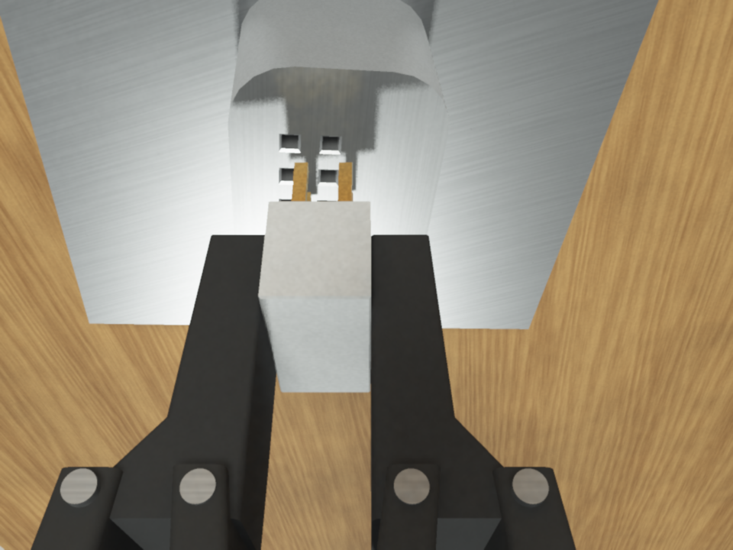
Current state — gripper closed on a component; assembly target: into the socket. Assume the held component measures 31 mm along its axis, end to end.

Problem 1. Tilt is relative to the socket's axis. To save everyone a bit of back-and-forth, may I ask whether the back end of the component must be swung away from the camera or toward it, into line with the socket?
Toward
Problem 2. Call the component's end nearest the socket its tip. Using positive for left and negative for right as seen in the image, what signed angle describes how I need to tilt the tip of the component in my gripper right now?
3°
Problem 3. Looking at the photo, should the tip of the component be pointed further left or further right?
It should be pointed further left.
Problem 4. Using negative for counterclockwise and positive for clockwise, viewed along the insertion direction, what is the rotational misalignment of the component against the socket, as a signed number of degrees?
-6°
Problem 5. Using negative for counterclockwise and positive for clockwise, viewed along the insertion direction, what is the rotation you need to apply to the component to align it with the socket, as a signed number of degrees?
+6°
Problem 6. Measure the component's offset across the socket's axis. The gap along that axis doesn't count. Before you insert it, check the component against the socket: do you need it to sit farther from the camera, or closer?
Farther
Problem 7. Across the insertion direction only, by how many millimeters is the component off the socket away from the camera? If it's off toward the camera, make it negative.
-3.3 mm
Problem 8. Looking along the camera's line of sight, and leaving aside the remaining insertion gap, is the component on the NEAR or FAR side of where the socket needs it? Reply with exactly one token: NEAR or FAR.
NEAR
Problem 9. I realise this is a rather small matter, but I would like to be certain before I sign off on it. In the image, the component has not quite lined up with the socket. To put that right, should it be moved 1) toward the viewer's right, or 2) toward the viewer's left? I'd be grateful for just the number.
2
